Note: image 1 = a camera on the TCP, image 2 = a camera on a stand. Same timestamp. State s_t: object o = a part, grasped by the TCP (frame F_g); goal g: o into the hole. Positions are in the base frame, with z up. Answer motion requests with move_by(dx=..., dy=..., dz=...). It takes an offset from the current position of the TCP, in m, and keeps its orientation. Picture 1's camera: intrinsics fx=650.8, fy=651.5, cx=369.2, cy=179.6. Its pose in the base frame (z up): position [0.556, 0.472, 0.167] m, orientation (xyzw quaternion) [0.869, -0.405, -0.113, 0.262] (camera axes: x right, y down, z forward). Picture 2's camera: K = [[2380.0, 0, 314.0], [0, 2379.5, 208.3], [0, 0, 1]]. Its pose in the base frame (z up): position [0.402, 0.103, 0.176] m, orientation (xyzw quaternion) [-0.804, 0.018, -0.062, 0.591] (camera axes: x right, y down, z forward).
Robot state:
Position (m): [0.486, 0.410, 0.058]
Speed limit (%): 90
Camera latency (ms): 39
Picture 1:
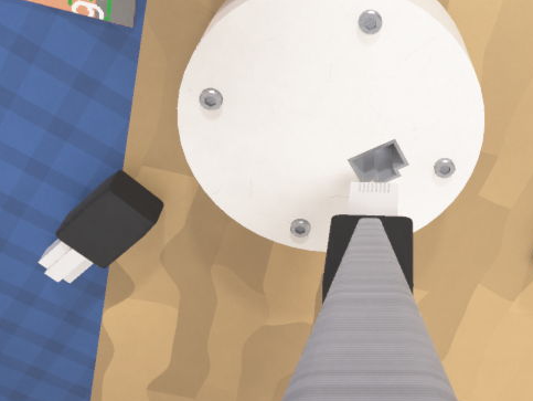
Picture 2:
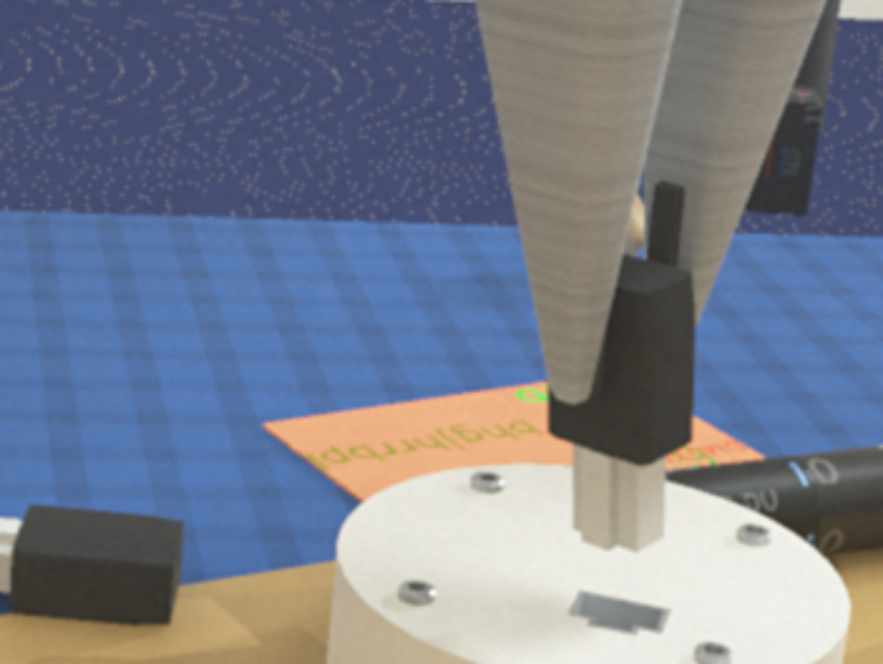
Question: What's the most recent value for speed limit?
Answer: 90%
